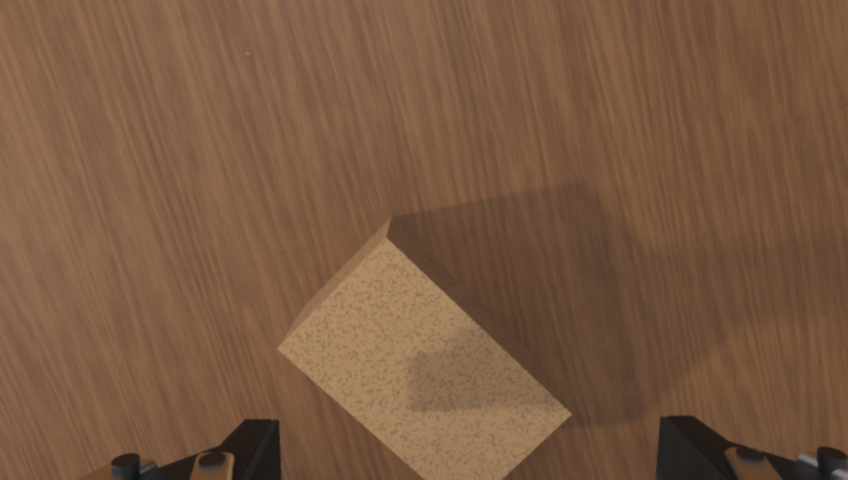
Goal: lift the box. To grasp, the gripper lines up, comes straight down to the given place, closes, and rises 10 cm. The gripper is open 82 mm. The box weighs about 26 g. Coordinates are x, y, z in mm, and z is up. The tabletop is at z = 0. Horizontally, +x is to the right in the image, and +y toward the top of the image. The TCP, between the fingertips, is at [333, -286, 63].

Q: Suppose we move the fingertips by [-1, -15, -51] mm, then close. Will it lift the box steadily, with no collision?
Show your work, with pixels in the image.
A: Open fingertips: [315, 407] and [579, 405]
Their height above the table: 12 mm
Way in: clear.
The fingers overlap it by 28 mm from their tips.
They meet a corner or a slope.
That's too steep for friction to hold.
Answer: No
